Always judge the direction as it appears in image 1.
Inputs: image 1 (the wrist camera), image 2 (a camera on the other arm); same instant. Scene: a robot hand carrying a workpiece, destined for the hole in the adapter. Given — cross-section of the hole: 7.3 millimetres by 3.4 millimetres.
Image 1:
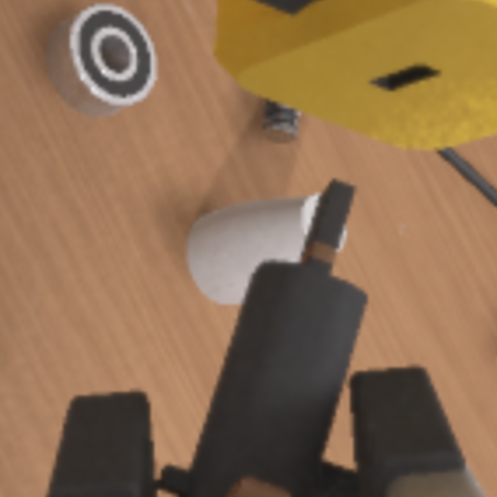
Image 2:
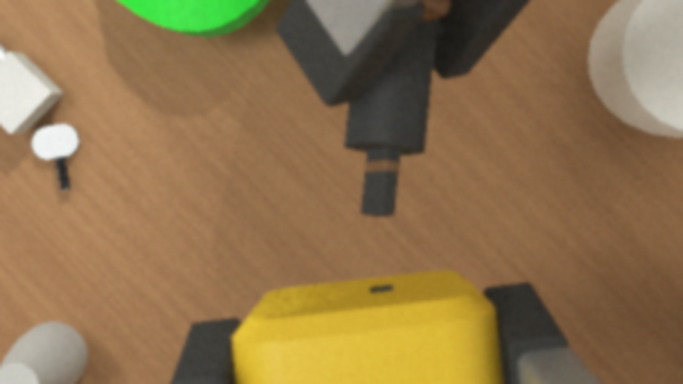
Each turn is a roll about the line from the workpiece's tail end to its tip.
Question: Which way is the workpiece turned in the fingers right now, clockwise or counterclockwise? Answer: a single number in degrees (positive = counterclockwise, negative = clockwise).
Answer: -12
